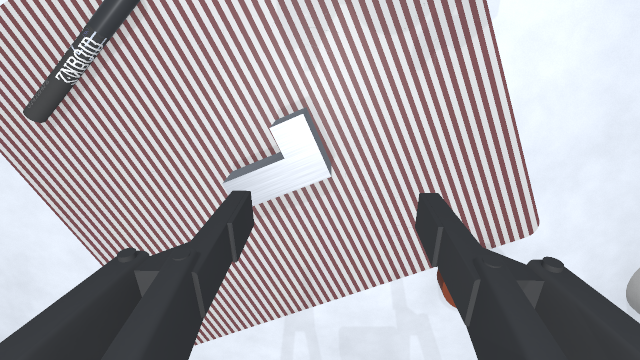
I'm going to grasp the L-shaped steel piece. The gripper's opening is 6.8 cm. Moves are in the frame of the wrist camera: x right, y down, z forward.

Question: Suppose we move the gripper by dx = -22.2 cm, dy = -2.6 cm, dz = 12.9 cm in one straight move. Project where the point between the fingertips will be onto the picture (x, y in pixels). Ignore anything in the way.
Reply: (58, 163)

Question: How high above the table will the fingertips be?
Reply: 2.9 cm

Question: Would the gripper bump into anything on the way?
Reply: No.
